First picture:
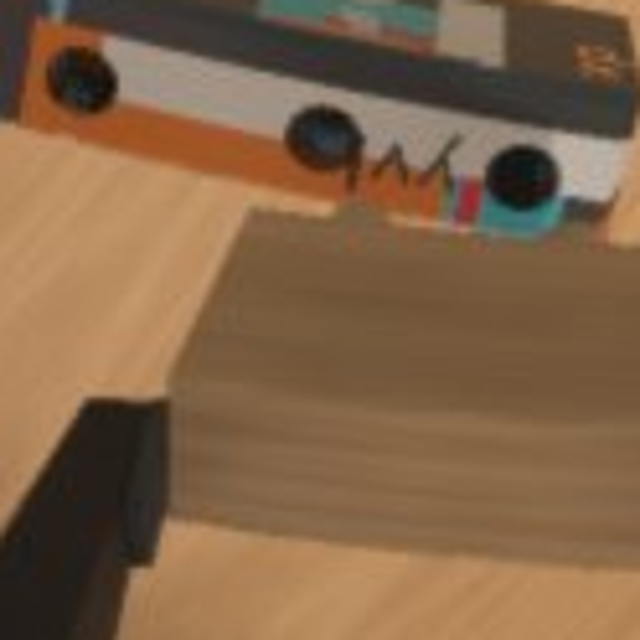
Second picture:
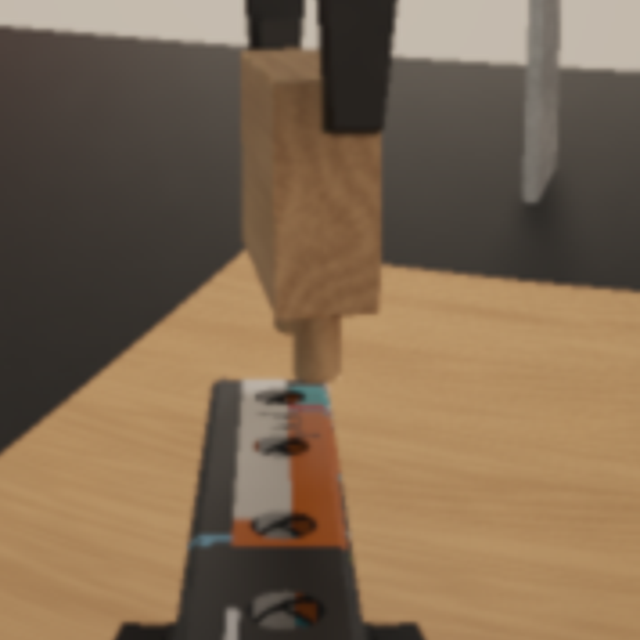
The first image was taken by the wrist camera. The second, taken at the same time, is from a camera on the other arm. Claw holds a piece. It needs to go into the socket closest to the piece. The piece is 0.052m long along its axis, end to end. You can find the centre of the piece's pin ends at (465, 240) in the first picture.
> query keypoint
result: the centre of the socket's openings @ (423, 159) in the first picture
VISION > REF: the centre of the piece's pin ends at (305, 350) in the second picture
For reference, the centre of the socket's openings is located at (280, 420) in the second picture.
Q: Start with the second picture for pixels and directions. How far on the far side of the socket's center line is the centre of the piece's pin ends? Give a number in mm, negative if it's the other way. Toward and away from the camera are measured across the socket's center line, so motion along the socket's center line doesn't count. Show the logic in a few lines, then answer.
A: The second picture: tip at (305, 350), socket at (280, 420)
The first picture: tip at (465, 240), socket at (423, 159)
Let g be the gap along the axis, d the offset away from the second picture's camera, and s the offset to the right in the second picture
s ≈ 4.3 mm
In the second picture it looks 12.7 mm out along the axis: 0.93 g + 0.36 d = 12.7
In the first picture it looks 5.9 mm across the axis (right is positive): 0.99 d - 0.13 s = 5.9
Solving: g = 11.1 mm, d = 6.5 mm
=> 6.5

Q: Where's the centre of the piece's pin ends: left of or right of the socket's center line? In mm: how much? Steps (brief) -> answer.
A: Tip at (305, 350), socket at (280, 420)
Gap along the axis ≈ 11.1 mm
Pushed straight in, it lands at (304, 407)
Its miss has a component of 24.1 px right
Scale that way ≈ 5.58 px/mm
Offset = 24.1 / 5.58 = 4.3 mm
=> right, 4.3 mm

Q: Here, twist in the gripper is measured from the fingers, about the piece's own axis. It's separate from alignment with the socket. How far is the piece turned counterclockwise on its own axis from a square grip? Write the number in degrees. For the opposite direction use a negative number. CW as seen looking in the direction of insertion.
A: -4

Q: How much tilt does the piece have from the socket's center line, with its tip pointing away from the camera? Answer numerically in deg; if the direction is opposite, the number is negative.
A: 3

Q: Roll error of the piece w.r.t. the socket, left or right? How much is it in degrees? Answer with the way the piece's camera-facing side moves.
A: right, 8°

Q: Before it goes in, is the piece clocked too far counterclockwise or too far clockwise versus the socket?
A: counterclockwise

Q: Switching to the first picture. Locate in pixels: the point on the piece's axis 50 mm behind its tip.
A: (423, 471)

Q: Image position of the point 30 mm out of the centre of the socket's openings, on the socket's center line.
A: (411, 273)

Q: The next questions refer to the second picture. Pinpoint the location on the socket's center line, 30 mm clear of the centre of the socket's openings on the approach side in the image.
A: (281, 258)

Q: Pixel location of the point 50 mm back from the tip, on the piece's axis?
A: (303, 77)

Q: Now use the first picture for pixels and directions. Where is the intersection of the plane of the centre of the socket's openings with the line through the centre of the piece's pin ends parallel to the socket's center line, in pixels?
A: (466, 200)
